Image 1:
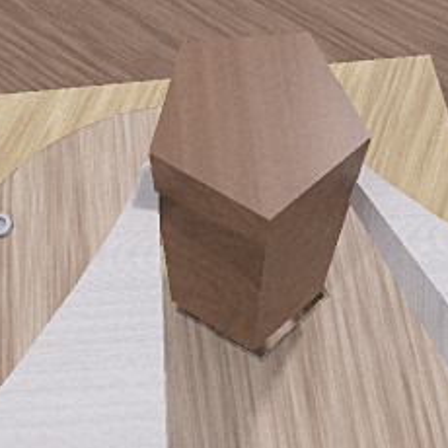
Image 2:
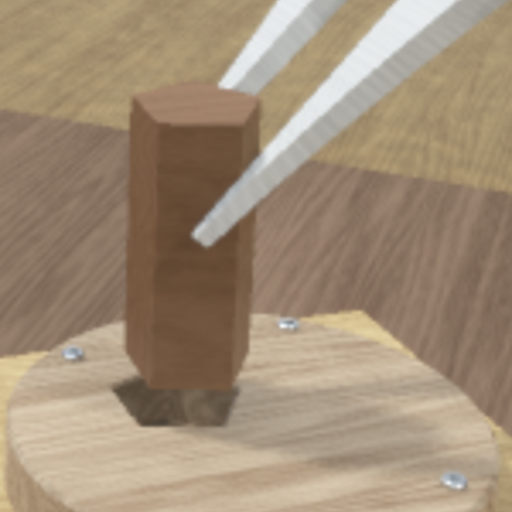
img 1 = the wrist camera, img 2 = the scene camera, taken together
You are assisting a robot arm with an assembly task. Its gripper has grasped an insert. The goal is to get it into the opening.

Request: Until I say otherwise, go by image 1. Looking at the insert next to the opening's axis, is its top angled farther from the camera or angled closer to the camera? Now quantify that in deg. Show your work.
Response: Tip at [243, 271]
50 mm back along its center line: [251, 163]
If it were straight, that would be at [264, 174]
The difference has a component of 8.5 px farther from the camera
At about 5.95 px/mm, that's 8.5 / 5.95 = 1.4 mm
Its top leans asin(1.4 / 50) = 2° that way, so its tip points closer to the camera
=> farther, 2 degrees

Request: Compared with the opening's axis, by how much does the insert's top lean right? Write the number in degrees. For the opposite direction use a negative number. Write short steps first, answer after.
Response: Tip at [243, 271]
50 mm back along its center line: [251, 163]
If it were straight, that would be at [264, 174]
The difference has a component of 14.6 px left
At about 6.57 px/mm, that's 14.6 / 6.57 = 2.2 mm
Its top leans asin(2.2 / 50) = 3° that way, so its tip points right
=> -3

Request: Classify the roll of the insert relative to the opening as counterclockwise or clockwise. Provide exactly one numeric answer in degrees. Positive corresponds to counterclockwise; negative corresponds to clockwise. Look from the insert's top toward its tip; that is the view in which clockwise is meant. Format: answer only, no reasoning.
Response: -2

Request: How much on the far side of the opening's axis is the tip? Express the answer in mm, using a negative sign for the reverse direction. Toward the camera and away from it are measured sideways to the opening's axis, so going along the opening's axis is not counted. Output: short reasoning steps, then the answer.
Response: Image 1: tip at [243, 271], opening at [249, 278]
Image 2: tip at [187, 361], opening at [176, 397]
Let g be the gap along the axis, d the offset away from image 1's camera, and s the offset to the right in image 1
s ≈ -1.4 mm
In image 1 it looks 1.0 mm out along the axis: 0.29 g + 0.96 d + 0.01 s = 1.0
In image 2 it looks 8.4 mm out along the axis: 0.88 g - 0.04 d + 0.47 s = 8.4
Solving: g = 10.2 mm, d = -2.0 mm
=> -2.0

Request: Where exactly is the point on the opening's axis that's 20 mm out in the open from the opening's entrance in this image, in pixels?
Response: [256, 248]

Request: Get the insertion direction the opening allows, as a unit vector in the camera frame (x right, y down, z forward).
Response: [0.03, 0.52, 0.85]

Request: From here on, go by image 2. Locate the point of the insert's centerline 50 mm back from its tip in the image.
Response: [195, 167]

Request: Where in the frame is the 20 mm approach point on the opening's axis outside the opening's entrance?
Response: [181, 320]

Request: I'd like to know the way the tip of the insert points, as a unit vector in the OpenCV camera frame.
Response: [-0.02, 0.97, 0.26]

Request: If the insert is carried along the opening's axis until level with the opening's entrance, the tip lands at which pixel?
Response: [185, 400]

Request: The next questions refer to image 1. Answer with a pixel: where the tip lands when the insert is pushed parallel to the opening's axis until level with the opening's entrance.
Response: [241, 286]

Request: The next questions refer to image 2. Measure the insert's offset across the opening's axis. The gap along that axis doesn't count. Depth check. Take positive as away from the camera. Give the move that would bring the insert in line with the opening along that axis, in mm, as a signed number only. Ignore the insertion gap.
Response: +1.2
